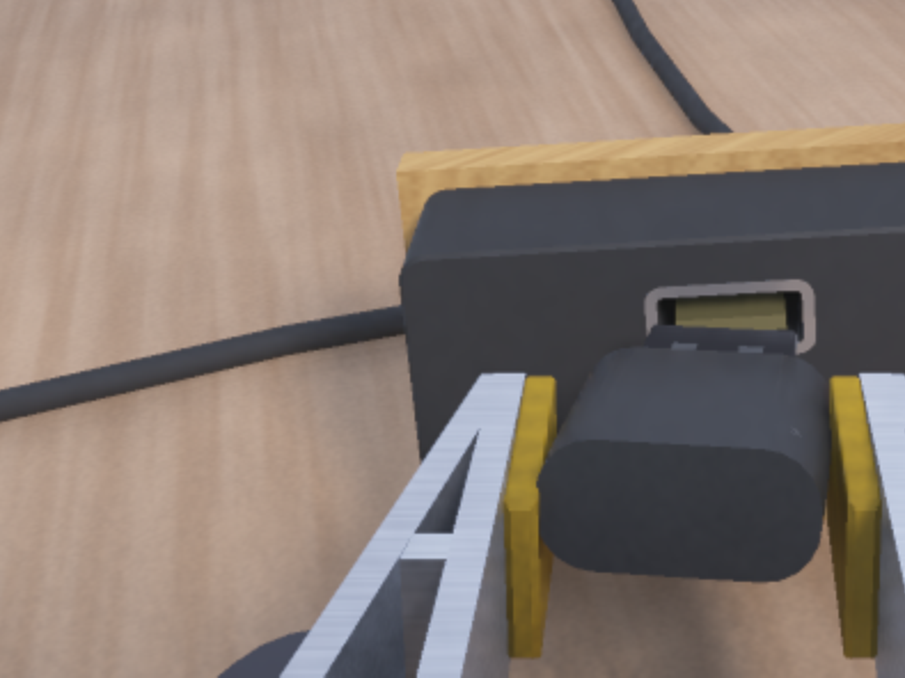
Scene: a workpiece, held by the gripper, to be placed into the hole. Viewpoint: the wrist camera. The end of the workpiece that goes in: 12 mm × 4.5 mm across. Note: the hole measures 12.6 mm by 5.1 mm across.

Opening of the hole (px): (730, 320)
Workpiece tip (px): (723, 354)
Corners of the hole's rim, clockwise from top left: (656, 298), (801, 289), (804, 342), (660, 350)
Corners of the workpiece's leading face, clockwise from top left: (651, 323), (797, 330), (796, 385), (651, 377)
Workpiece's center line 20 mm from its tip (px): (696, 445)
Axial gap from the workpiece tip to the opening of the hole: 6.6 mm
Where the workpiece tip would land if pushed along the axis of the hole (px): (722, 312)

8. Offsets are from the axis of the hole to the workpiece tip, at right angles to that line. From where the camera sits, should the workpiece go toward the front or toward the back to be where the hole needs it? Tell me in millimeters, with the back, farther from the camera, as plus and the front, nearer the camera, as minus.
+0.8 mm

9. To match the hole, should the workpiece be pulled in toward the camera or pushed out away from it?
Pushed out

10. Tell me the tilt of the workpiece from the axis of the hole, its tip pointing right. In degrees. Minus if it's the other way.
6

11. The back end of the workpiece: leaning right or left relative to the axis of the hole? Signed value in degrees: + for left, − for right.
6

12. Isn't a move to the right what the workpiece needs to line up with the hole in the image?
Yes

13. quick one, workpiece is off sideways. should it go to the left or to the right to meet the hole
to the right

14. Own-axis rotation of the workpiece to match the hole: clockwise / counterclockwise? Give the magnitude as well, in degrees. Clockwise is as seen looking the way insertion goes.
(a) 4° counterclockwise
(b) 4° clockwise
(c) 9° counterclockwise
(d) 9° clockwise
a

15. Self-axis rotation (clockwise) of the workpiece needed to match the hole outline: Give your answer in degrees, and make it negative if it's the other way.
-4

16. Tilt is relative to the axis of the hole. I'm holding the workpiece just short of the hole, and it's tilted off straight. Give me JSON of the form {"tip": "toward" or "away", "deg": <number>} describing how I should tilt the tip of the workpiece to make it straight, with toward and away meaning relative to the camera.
{"tip": "toward", "deg": 13}

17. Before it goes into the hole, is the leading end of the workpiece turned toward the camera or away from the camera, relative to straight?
away
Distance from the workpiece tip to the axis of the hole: 1.0 mm
